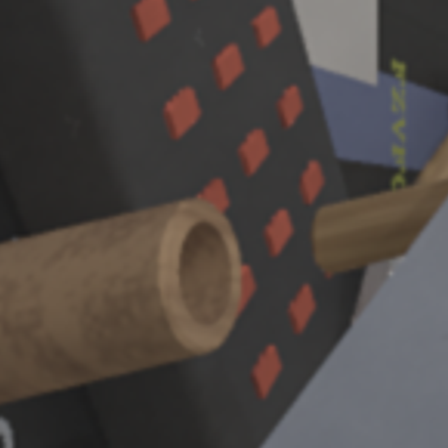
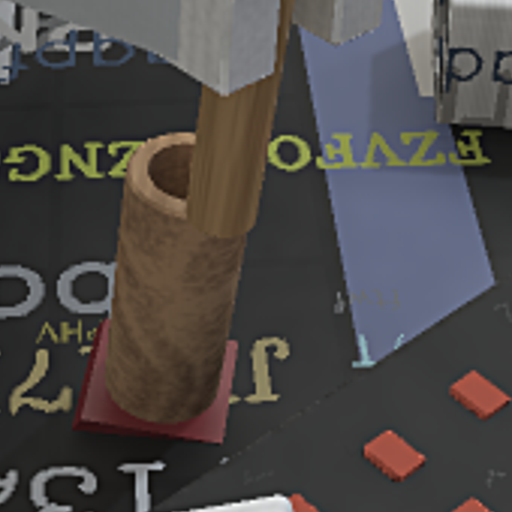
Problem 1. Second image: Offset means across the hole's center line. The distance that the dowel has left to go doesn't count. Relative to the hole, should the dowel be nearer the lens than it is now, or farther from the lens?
Farther

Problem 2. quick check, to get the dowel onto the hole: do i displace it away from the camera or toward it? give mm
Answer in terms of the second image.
away from the camera, 12 mm

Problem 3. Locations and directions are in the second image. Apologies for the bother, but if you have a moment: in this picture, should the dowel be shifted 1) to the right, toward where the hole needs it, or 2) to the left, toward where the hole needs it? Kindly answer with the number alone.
2

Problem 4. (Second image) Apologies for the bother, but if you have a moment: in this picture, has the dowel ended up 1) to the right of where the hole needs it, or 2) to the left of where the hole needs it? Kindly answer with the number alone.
1

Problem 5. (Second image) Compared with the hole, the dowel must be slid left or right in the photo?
Left
